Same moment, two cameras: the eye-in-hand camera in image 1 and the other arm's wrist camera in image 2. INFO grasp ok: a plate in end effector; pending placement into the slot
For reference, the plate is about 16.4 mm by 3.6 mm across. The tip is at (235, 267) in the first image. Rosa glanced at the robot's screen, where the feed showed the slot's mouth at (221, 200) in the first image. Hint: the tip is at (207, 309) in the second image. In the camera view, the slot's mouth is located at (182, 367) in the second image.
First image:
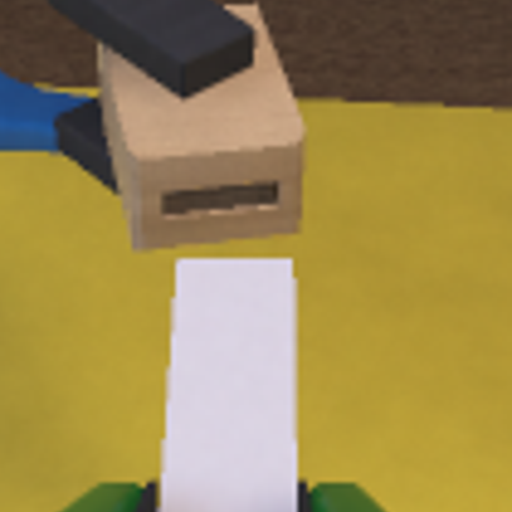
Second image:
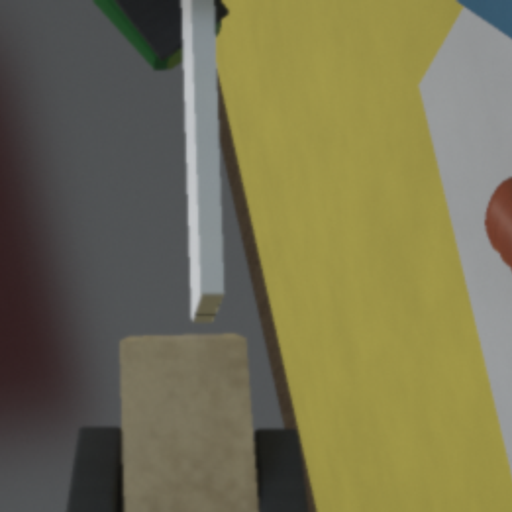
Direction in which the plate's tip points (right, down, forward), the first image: [0.00, -0.77, 0.64]
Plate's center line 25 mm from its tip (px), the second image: (202, 157)
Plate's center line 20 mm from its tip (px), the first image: (233, 363)
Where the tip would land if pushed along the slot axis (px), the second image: (210, 367)
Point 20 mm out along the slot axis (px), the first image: (248, 287)
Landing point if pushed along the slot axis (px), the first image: (222, 225)

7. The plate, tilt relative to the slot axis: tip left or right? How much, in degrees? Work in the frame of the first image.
12° right
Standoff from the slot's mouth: 10.0 mm

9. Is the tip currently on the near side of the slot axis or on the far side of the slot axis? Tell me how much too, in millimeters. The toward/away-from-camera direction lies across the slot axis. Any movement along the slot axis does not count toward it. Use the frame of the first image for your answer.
4.3 mm to the far side

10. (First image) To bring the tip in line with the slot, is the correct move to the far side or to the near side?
Near side
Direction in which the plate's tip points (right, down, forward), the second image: [0.03, 1.00, -0.08]
